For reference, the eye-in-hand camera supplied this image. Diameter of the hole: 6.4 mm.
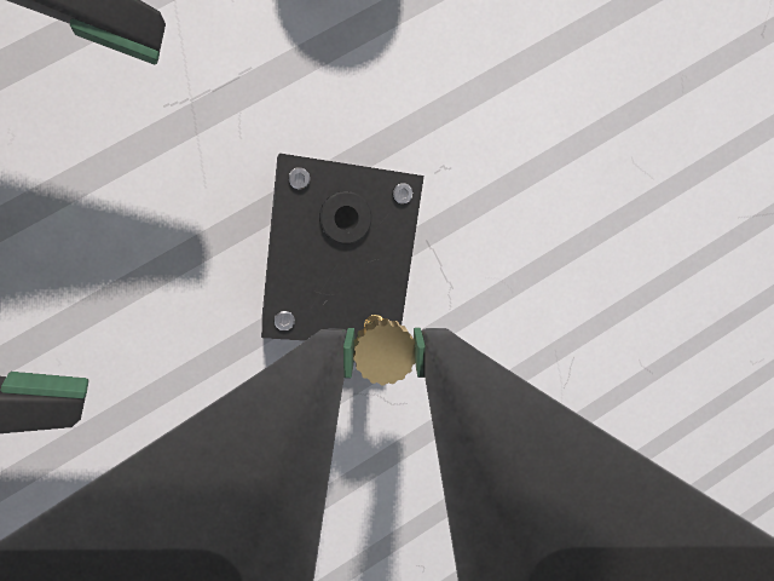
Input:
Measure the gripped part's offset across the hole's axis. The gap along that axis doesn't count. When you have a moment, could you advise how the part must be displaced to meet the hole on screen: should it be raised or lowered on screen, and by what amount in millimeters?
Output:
Raised, 29 mm
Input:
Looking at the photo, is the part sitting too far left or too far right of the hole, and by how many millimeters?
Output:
Too far right, 7 mm
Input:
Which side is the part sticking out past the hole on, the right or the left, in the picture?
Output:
right
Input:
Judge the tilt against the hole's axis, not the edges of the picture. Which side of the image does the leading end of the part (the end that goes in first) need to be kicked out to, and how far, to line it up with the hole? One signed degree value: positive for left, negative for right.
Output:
7°
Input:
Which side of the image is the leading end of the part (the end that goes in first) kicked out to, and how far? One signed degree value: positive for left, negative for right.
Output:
-7°
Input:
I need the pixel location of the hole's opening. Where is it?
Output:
[346, 218]
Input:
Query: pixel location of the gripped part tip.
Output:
[374, 324]
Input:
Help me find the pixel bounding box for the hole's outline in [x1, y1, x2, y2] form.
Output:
[334, 205, 358, 230]
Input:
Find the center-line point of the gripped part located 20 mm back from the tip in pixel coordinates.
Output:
[383, 348]
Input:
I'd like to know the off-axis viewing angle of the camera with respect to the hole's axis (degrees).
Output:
10°
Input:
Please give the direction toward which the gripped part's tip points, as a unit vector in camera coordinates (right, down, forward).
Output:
[-0.11, -0.22, 0.97]
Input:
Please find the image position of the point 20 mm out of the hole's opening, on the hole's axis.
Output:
[360, 224]
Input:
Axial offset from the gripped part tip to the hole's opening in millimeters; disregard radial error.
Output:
Hard to tell when looking along the axis: roughly 0 to 13 mm. A look from the side would help.
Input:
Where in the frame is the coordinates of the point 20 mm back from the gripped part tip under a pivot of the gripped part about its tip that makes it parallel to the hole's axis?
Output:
[392, 347]
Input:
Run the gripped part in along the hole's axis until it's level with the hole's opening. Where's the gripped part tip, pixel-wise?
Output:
[373, 322]
